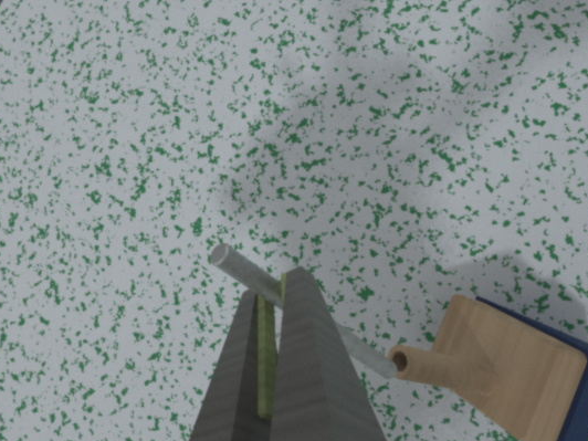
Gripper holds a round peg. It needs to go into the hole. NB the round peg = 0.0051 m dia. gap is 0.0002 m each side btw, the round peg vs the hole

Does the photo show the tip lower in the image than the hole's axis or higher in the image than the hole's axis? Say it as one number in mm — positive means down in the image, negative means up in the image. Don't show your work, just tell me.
2.9
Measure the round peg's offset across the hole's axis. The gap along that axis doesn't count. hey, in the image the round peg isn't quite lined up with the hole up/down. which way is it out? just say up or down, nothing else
down
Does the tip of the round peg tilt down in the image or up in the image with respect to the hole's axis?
Down
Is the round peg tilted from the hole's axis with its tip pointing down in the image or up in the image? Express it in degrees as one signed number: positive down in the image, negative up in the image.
13
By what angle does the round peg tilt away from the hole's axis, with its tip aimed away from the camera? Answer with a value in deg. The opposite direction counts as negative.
11
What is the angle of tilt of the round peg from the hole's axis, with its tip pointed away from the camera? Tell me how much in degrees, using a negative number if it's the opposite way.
11
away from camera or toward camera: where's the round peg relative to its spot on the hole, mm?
toward camera, 2.3 mm
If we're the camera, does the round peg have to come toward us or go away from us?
away from us
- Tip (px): (389, 370)
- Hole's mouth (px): (398, 361)
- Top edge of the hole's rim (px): (399, 351)
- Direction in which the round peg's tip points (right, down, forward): [0.64, 0.57, 0.52]
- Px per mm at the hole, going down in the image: 3.6
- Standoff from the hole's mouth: 6.3 mm
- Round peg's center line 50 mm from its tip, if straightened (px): (243, 341)
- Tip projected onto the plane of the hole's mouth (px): (404, 373)
